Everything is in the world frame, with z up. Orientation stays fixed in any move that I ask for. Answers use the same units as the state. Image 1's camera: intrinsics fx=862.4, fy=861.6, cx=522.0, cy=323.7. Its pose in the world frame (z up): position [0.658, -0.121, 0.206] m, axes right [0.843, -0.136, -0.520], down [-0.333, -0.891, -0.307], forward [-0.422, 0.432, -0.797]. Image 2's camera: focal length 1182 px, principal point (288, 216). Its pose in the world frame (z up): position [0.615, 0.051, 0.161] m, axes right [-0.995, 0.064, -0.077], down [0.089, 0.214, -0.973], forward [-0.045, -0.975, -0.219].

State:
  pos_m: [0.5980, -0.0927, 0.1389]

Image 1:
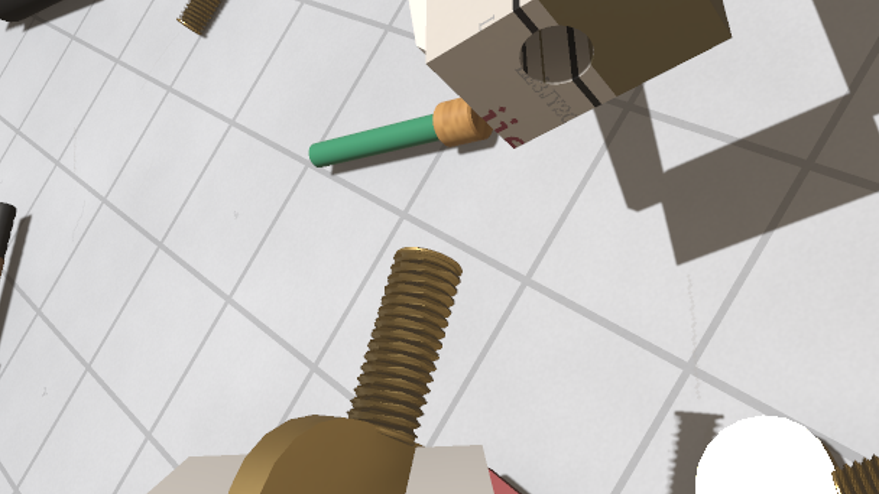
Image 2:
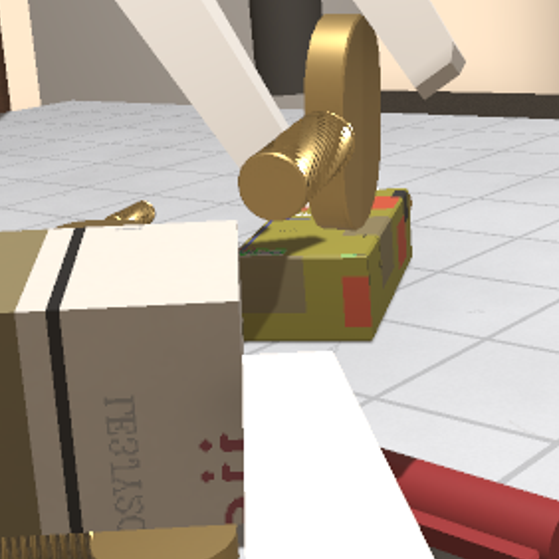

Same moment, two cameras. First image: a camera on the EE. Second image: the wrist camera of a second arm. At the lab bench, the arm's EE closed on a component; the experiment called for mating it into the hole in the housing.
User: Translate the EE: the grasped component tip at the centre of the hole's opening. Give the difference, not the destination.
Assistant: [0.0175, 0.0235, -0.0055]
